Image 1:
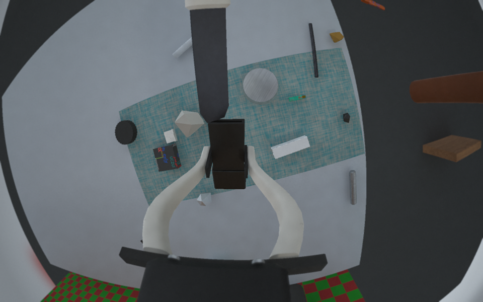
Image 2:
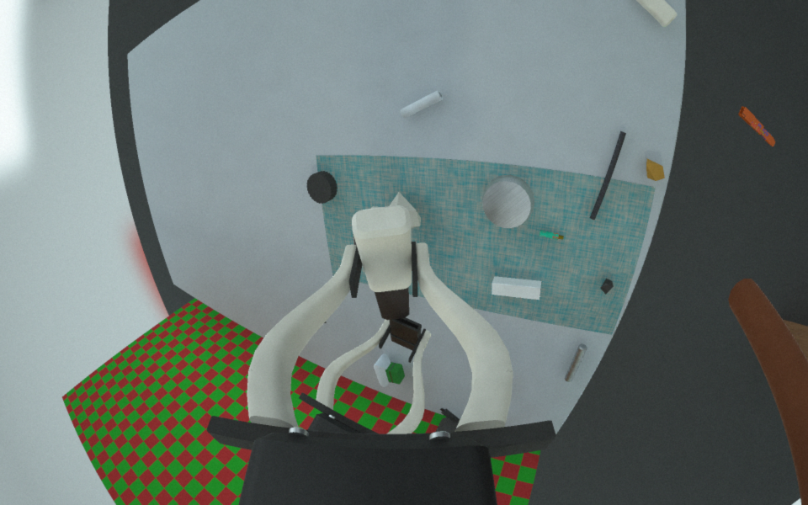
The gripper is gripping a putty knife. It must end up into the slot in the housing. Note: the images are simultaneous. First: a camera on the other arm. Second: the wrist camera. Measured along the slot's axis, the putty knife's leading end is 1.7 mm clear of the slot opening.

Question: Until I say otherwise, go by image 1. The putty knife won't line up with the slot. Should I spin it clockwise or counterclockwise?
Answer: Spin it 33° clockwise.

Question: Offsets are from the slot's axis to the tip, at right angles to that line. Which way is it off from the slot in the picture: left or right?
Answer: Left

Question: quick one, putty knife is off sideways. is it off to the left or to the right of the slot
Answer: to the left

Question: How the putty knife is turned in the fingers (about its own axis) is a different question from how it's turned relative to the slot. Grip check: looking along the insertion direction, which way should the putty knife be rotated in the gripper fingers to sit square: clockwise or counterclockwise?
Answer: Clockwise

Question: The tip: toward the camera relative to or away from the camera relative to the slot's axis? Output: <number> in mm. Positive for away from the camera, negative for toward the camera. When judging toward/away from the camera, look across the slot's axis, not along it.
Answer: -0.4

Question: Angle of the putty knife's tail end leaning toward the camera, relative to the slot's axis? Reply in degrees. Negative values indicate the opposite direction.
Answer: 1
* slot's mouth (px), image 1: (226, 121)
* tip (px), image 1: (215, 119)
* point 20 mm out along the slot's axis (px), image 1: (225, 93)
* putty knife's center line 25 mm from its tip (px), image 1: (212, 85)
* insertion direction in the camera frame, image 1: [0.00, 0.77, 0.63]
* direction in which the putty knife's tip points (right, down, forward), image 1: [0.00, 0.76, 0.65]
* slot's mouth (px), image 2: (405, 321)
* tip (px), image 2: (396, 318)
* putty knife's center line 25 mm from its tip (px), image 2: (394, 307)
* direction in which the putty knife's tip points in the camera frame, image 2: [0.02, 0.48, 0.87]
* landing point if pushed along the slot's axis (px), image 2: (396, 319)
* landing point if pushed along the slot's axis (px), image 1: (215, 122)
